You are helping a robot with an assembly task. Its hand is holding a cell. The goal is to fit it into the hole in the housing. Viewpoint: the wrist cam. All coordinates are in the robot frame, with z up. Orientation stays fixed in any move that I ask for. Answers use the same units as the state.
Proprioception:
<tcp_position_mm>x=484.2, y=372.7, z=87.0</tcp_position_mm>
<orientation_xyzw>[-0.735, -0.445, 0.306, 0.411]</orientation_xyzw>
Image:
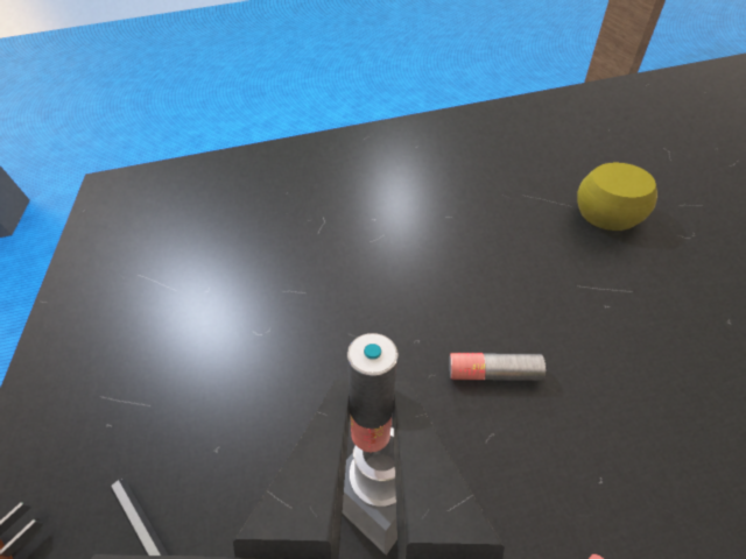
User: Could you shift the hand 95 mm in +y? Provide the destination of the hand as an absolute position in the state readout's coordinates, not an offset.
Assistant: x=484.2, y=467.7, z=87.0
